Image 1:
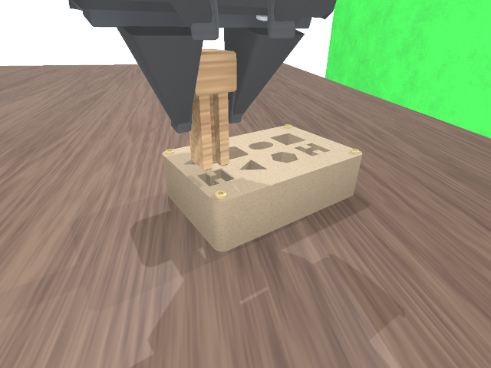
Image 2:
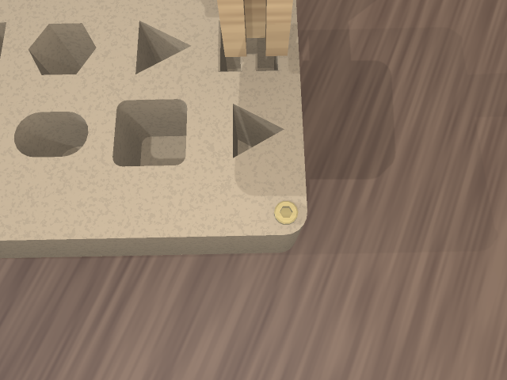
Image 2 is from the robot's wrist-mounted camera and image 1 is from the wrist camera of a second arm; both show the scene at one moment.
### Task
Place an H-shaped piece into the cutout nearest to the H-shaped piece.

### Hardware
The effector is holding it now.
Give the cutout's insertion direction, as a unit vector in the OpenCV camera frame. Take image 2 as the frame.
[0.01, 0.28, 0.96]
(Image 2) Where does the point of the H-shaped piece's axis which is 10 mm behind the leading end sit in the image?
(255, 6)
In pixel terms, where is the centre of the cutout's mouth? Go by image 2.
(248, 44)
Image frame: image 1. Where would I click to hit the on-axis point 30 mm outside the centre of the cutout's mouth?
(213, 127)
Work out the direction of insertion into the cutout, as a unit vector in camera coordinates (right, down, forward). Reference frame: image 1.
[-0.01, 0.88, 0.48]
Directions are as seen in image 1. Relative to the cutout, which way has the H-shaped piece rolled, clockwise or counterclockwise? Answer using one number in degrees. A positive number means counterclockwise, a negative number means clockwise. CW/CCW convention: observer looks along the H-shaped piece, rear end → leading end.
0.0
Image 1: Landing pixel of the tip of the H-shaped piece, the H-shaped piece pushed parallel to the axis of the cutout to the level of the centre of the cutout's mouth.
(210, 176)
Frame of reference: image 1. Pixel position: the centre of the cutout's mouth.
(215, 176)
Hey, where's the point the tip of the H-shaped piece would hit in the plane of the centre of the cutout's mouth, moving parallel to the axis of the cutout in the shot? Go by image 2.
(256, 50)
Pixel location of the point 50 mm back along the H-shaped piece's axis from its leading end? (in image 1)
(205, 72)
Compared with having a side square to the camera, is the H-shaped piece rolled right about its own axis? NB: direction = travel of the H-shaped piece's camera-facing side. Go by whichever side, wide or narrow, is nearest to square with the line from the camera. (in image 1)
Yes
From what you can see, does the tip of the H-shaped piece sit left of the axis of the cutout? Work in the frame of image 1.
Yes
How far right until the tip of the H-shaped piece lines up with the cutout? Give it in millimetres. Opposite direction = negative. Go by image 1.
+2.8
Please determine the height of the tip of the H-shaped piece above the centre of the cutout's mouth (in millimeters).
8.3 mm
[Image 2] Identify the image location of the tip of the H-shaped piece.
(255, 32)
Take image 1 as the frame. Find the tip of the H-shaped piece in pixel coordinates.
(210, 163)
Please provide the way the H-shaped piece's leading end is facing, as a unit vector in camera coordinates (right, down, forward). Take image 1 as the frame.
[-0.01, 0.88, 0.48]
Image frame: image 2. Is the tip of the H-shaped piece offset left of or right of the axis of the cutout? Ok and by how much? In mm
Right, 2.1 mm
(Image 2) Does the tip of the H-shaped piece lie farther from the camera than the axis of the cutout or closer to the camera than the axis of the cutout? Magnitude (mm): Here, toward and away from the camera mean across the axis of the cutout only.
Closer, 2.1 mm
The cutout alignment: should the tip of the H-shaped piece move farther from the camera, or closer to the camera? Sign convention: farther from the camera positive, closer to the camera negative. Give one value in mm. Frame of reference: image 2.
+2.1
